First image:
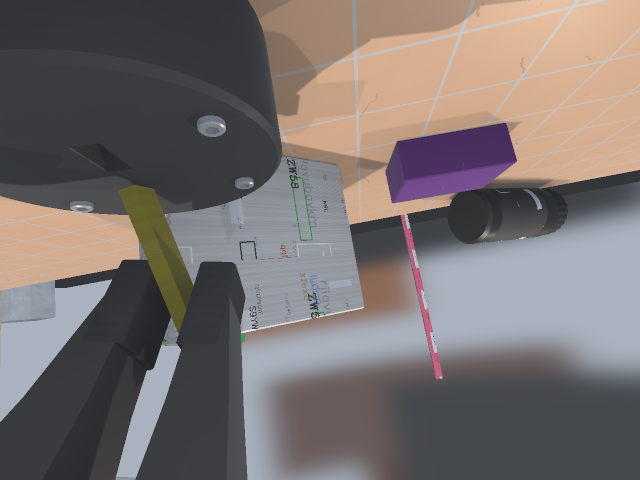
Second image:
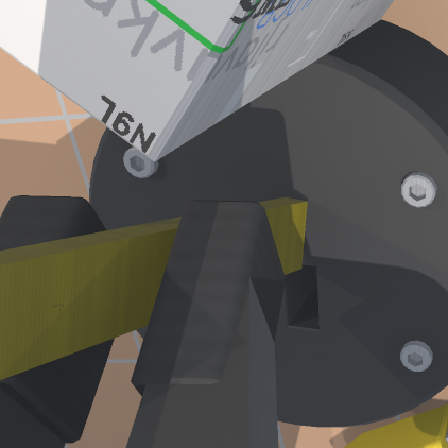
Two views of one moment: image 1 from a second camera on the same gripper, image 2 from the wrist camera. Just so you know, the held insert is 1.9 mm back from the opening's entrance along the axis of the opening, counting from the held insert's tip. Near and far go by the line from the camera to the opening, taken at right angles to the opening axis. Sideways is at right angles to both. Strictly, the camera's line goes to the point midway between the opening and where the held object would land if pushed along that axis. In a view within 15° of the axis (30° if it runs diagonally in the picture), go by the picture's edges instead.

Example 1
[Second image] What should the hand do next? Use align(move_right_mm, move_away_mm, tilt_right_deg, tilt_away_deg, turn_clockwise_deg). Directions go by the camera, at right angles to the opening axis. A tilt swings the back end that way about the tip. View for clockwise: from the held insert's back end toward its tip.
align(7.0, 10.1, 18, 7, 0)
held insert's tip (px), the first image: [137, 189]
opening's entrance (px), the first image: [104, 159]
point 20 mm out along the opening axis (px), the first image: [108, 254]
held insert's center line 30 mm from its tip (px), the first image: [184, 302]
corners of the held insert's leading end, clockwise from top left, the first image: [117, 190], [134, 184], [153, 188], [139, 193]
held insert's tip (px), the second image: [293, 232]
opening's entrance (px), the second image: [301, 297]
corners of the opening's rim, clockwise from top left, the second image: [283, 263], [316, 266], [319, 330], [287, 326]
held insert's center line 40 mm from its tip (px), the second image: [62, 296]
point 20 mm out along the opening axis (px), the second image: [245, 377]
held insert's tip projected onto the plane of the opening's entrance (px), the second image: [298, 227]
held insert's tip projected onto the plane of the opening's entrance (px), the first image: [136, 182]
